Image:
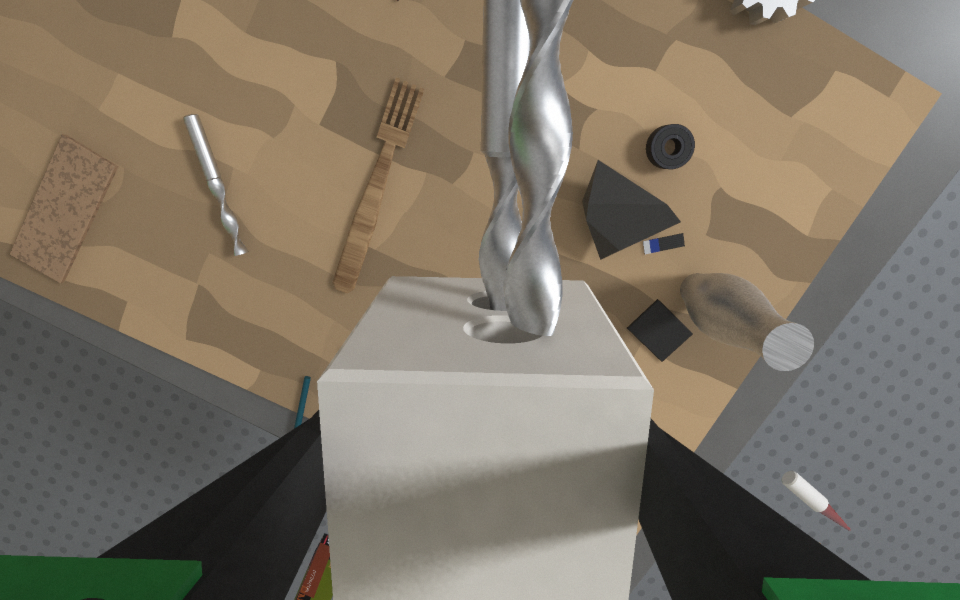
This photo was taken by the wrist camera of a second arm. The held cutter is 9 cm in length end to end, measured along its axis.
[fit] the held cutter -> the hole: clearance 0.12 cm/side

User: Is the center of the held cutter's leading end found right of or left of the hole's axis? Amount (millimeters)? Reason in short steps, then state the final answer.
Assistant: Leading end at [531, 327], hole at [504, 328]
Gap along the axis ≈ 0.9 mm
Pushed straight in, it lands at [530, 332]
Its miss has a component of 26.8 px right
Scale that way ≈ 6.04 px/mm
Offset = 26.8 / 6.04 = 4.4 mm
Answer: right, 4.4 mm
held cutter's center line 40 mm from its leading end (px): [543, 63]
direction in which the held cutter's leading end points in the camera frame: [-0.02, 0.96, 0.29]
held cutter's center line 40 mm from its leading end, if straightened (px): [543, 63]
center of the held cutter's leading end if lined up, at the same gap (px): [504, 323]
